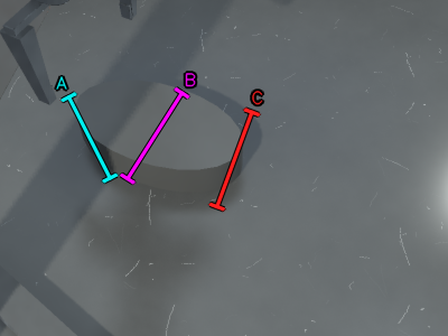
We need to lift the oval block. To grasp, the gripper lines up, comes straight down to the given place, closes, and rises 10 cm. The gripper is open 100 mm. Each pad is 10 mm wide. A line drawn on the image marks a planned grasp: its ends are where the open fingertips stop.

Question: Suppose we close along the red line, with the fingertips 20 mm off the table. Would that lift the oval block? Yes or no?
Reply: No
